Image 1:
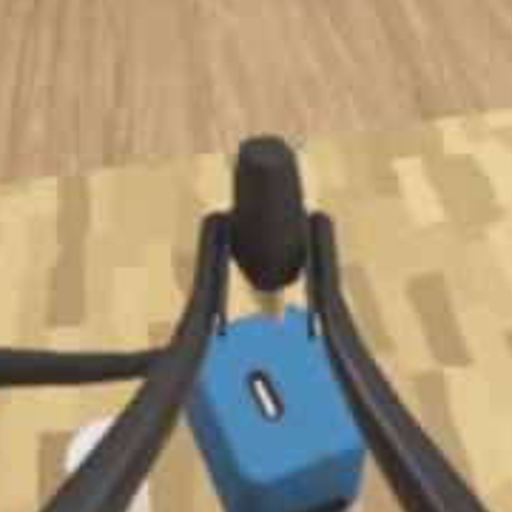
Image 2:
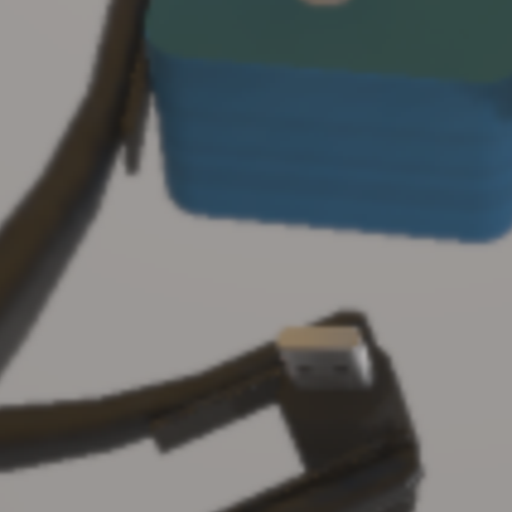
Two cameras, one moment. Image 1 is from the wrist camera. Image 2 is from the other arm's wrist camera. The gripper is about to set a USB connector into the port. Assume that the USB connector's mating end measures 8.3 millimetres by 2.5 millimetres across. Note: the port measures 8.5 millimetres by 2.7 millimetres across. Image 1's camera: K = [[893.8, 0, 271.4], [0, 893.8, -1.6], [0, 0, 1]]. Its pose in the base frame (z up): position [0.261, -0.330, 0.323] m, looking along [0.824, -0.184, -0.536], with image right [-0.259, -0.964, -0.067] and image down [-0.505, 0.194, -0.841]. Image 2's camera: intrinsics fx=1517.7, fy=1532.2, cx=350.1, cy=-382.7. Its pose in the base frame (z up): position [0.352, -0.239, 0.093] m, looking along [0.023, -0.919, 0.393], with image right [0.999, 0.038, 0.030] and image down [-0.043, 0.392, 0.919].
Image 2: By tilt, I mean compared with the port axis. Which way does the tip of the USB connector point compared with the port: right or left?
Left
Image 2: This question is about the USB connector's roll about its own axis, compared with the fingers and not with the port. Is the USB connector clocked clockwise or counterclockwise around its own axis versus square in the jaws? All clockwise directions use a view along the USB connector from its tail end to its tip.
counterclockwise
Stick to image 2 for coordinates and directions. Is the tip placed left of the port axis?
yes
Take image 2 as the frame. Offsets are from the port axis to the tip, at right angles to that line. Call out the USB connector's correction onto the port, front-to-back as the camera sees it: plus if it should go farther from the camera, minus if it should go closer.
+2 mm
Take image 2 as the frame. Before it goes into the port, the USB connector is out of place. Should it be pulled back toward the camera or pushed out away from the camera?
Pushed out
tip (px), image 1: (266, 307)
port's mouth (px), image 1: (265, 394)
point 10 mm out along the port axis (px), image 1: (268, 355)
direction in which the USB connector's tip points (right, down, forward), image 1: [-0.01, 0.94, 0.34]
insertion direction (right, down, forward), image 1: [-0.06, 0.86, 0.51]
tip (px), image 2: (317, 336)
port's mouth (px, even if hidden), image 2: (332, 143)
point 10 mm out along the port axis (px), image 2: (335, 219)
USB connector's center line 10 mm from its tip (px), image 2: (340, 398)
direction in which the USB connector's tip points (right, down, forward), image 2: [-0.22, -0.84, -0.50]
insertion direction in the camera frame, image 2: [-0.02, -0.86, -0.51]
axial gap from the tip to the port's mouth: 0.024 m
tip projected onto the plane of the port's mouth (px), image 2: (307, 160)
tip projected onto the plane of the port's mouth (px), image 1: (258, 408)
